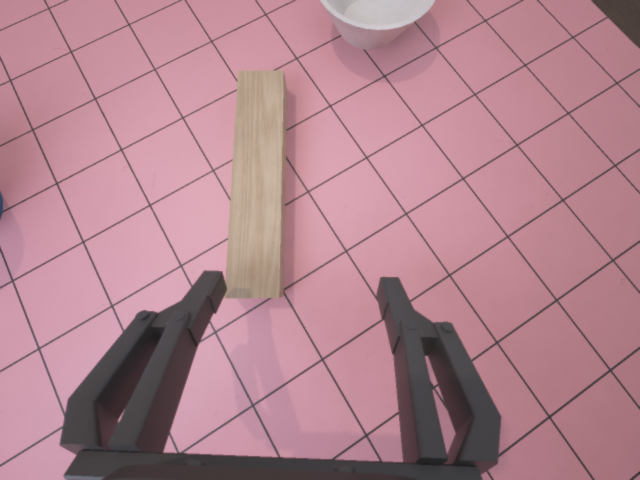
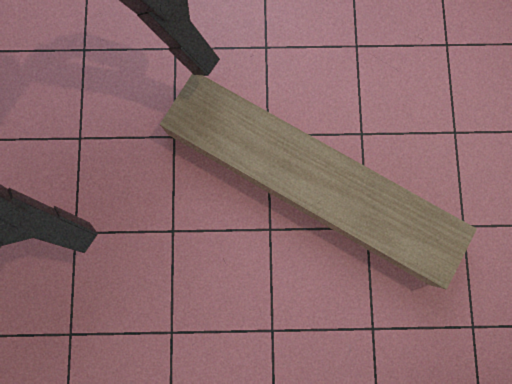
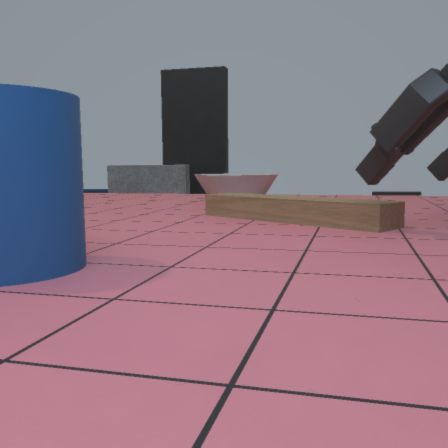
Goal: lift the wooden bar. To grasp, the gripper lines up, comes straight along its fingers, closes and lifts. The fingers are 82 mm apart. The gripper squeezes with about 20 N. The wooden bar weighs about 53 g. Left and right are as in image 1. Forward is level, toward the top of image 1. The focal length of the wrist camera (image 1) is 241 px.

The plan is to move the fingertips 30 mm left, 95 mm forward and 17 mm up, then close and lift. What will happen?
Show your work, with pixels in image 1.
Open fingertips: (169, 100) and (322, 105)
Their height above the table: 51 mm
Way in: clear.
Between the pads: nothing. They close 40 mm short of it.
Answer: The fingers miss it, and close on air.
